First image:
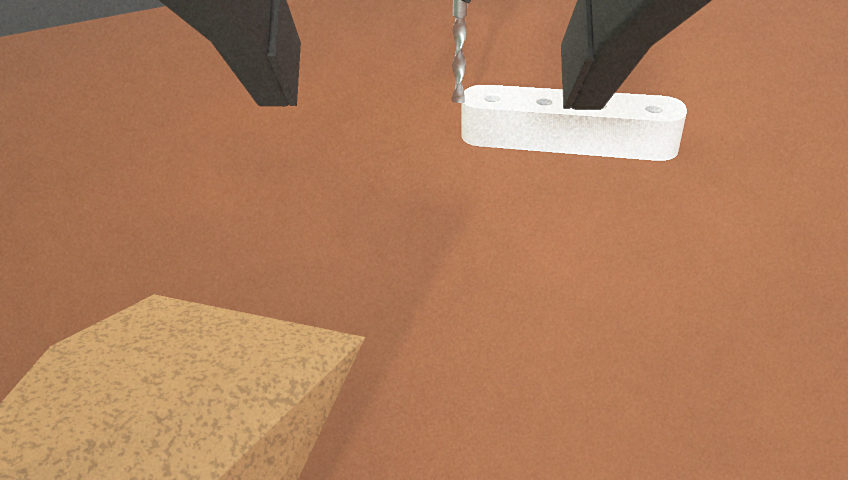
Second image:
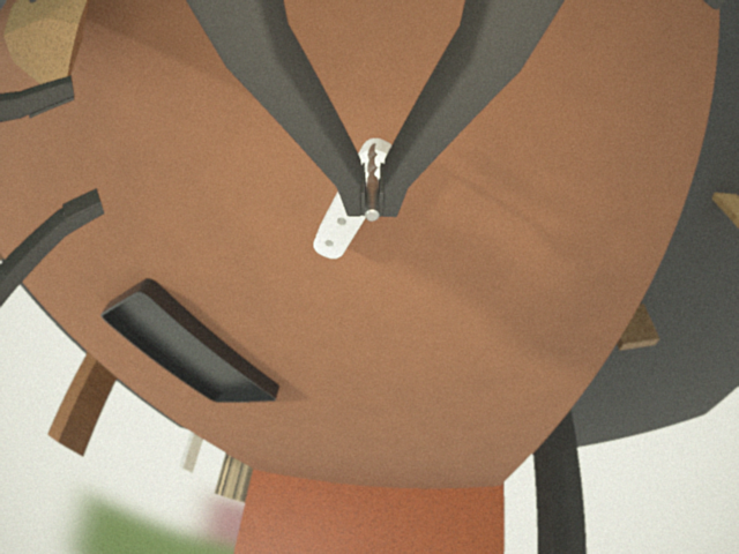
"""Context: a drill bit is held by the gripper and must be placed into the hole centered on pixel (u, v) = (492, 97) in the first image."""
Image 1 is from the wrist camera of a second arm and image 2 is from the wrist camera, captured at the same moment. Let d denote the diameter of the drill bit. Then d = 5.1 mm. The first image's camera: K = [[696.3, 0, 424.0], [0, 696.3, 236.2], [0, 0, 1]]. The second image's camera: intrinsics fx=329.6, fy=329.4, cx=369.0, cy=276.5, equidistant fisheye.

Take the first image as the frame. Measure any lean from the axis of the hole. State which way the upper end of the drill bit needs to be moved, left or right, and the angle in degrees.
Left, 2 degrees
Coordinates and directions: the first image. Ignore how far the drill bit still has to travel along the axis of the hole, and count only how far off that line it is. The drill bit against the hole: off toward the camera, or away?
toward the camera
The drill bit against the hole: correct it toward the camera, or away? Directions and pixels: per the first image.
away
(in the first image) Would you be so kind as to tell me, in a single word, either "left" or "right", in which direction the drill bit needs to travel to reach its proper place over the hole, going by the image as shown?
right
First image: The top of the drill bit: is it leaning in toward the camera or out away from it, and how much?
Out away from the camera, 6 degrees
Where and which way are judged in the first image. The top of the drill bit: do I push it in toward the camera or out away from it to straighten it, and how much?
In toward the camera, 6 degrees
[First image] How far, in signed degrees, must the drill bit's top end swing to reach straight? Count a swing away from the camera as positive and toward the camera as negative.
-6°
